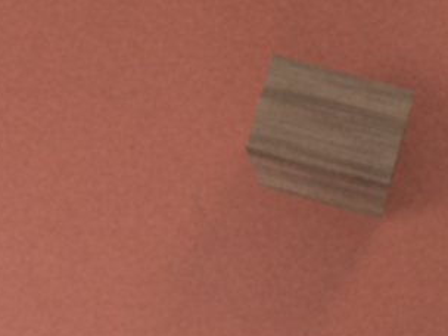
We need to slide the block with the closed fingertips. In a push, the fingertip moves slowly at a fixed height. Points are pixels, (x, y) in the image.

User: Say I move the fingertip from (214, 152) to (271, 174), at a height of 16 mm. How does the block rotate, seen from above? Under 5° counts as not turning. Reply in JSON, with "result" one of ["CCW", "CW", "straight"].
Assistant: {"result": "CCW"}
